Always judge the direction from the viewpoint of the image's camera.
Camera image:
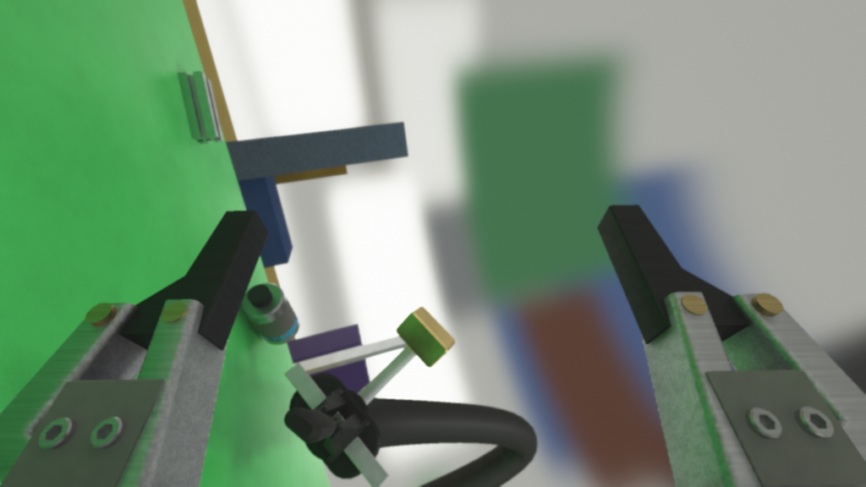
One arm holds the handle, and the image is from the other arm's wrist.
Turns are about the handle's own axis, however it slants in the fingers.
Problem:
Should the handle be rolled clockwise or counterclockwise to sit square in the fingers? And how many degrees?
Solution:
clockwise, 10 degrees
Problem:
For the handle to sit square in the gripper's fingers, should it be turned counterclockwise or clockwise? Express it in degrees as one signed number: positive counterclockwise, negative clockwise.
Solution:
-10
